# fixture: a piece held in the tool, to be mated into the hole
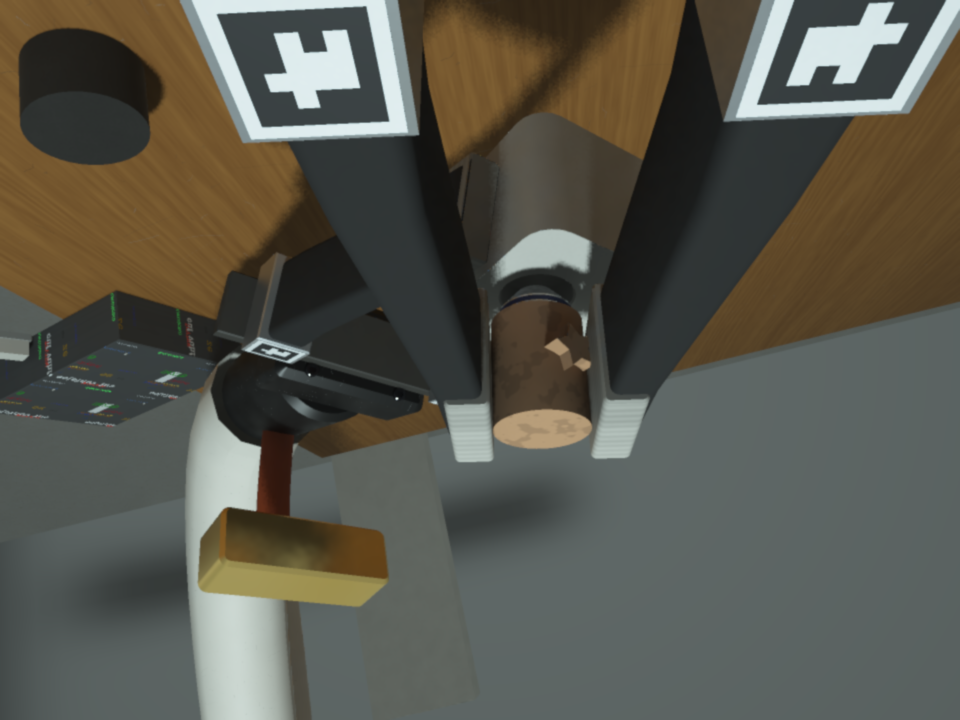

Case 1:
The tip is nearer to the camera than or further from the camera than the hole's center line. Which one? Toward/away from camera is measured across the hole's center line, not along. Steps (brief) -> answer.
Tip at [534, 295], hole at [537, 297]
Gap along the axis ≈ 1.3 mm
Pushed straight in, it lands at [534, 290]
Its miss has a component of 6.5 px nearer to the camera
Scale that way ≈ 2.55 px/mm
Offset = 6.5 / 2.55 = 2.5 mm
Answer: Nearer
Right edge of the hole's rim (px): [573, 294]
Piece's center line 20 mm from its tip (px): [539, 376]
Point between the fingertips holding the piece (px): [539, 404]
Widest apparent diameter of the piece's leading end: 37 px
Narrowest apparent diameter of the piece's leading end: 20 px
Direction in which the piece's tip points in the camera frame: [-0.01, -0.87, 0.49]
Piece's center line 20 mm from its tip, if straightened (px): [539, 375]
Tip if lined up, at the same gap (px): [537, 301]
